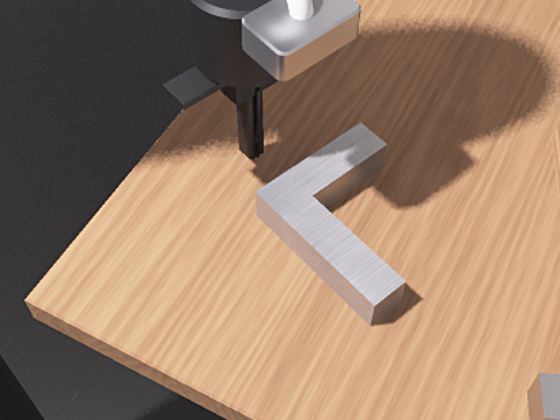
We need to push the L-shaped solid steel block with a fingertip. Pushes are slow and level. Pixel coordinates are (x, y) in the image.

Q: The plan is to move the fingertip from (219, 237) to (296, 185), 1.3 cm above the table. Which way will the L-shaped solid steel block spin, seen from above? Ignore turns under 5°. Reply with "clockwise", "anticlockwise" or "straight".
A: clockwise
